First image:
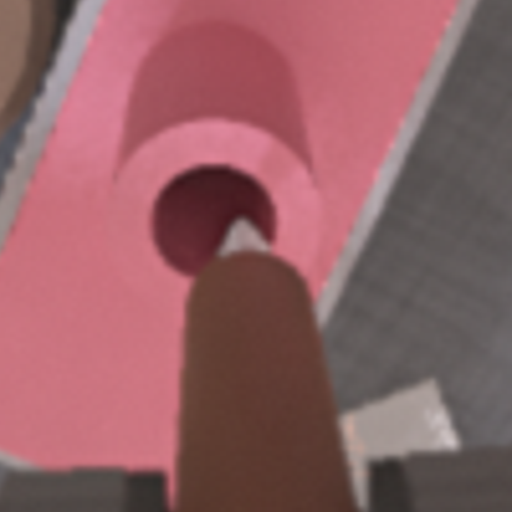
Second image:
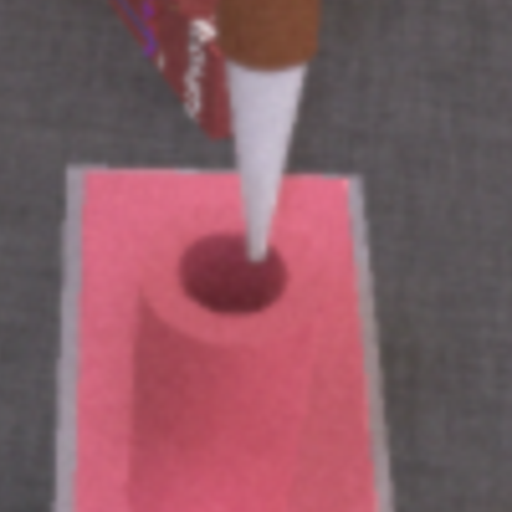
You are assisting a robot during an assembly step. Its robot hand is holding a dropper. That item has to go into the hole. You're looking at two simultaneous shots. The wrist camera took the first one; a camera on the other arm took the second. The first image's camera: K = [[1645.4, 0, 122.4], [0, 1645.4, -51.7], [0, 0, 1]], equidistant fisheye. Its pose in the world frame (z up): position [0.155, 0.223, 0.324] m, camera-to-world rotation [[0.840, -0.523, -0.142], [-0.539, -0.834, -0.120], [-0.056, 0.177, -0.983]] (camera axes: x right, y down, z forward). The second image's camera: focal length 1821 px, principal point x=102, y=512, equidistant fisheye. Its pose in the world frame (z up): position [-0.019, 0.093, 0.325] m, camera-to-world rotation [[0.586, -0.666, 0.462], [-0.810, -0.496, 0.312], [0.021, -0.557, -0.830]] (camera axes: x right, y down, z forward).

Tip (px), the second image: x=256, y=254
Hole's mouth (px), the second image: x=232, y=273
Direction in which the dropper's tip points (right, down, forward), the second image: [0.02, 0.65, 0.76]
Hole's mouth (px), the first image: x=213, y=223
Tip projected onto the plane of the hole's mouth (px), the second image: x=254, y=265
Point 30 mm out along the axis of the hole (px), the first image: x=212, y=328
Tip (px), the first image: x=242, y=229
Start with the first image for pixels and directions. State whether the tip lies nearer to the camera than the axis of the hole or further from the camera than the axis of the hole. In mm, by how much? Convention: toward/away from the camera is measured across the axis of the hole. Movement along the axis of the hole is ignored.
0.1 mm nearer
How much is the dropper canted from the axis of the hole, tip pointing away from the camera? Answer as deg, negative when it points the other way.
7
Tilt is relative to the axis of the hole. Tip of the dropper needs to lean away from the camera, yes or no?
No
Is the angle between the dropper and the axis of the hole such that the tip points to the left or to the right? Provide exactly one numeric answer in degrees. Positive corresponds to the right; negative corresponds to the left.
0
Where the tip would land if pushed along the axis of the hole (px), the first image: x=242, y=222
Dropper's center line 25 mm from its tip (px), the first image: x=247, y=286
